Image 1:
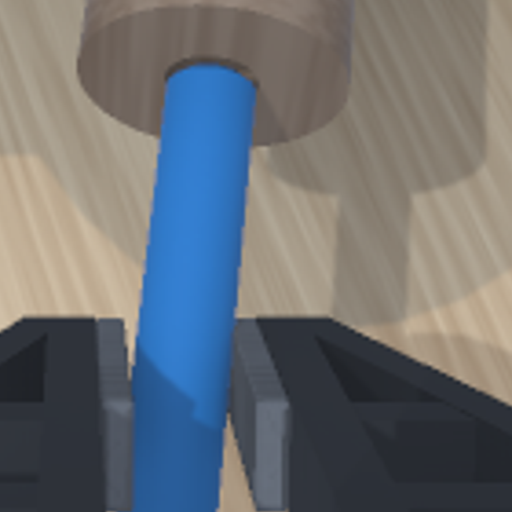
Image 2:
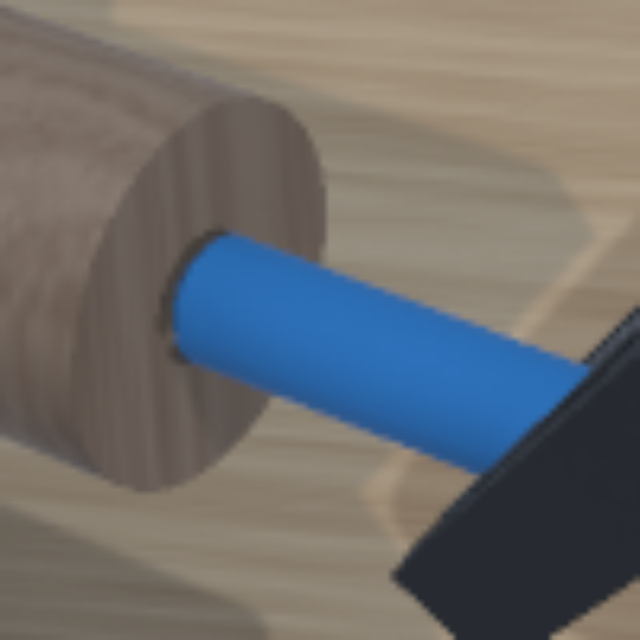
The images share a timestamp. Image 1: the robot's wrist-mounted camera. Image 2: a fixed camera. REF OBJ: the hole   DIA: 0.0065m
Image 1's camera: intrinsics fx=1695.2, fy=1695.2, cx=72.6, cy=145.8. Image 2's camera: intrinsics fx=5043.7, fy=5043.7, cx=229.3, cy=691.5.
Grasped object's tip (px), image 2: [204, 294]
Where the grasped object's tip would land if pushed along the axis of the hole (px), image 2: [202, 293]
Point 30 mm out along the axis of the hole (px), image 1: [168, 505]
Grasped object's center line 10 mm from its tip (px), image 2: [381, 363]
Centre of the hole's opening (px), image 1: [211, 81]
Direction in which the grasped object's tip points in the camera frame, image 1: [0.13, -0.87, 0.48]

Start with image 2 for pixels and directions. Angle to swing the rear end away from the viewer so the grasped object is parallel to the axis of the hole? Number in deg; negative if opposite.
+0.1

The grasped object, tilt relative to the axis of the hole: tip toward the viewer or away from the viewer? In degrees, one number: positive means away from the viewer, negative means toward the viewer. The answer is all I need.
+0.1
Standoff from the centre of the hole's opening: 0 mm
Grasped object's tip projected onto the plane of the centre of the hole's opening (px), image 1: [212, 80]
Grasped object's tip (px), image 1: [212, 82]
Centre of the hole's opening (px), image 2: [202, 296]

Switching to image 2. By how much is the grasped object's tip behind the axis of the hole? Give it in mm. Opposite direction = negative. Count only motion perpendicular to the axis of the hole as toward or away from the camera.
0
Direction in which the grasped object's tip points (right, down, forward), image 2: [-0.79, -0.34, 0.51]
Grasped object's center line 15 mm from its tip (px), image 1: [190, 280]

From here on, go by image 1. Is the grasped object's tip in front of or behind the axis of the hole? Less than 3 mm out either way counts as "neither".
neither

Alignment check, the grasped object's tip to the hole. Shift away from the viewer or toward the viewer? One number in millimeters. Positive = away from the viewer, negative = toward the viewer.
0
